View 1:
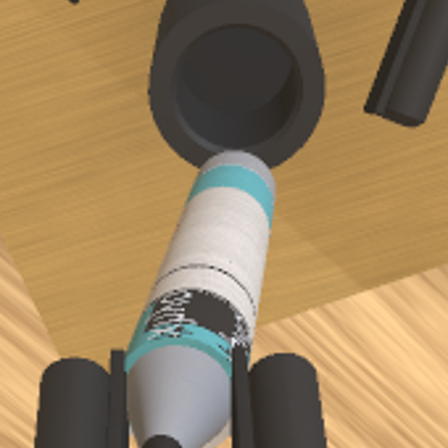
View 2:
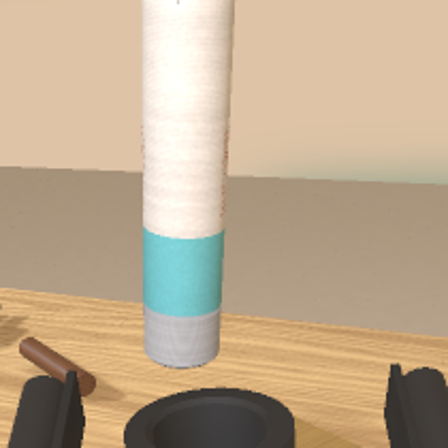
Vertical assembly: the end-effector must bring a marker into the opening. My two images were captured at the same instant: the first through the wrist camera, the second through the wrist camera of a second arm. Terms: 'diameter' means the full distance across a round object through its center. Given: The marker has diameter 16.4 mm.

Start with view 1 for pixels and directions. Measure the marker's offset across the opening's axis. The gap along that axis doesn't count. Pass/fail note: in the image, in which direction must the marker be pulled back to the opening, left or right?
Right

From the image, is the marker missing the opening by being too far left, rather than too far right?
Yes

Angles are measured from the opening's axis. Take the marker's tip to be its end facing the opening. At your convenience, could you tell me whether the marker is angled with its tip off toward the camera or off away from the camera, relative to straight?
Away

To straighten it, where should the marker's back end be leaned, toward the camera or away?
It should be leaned away from the camera.

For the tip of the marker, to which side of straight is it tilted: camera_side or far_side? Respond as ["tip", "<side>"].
["tip", "far_side"]

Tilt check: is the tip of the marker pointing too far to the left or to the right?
right

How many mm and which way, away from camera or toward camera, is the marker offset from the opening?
17 mm away from the camera.

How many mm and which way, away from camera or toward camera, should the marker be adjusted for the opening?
17 mm toward the camera.

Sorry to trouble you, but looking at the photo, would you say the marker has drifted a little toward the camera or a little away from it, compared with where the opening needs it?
away
